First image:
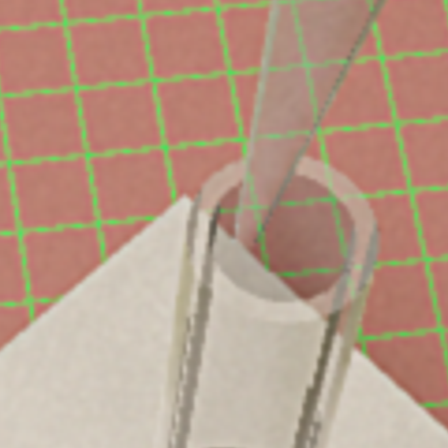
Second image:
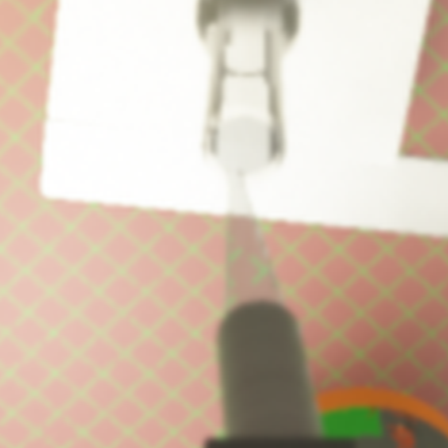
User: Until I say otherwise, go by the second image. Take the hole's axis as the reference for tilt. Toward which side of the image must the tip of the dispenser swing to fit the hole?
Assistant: Right
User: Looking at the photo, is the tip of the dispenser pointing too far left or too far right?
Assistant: It's pointing too far left.
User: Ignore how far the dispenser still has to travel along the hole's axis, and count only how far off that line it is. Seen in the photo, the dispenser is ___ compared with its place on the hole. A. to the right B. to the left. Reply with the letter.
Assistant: B
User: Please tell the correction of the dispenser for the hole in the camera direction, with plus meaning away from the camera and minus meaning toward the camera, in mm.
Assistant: -2.6 mm
